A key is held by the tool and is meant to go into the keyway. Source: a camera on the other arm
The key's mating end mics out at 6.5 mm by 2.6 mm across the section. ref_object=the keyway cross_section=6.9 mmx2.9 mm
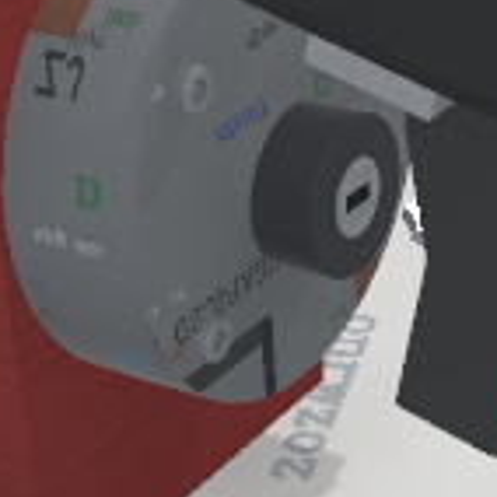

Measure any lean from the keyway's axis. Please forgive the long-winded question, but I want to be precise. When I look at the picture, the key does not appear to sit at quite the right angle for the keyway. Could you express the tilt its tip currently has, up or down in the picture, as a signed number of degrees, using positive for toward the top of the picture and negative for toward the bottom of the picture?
+30.3°

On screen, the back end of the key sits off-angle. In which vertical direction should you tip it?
Up
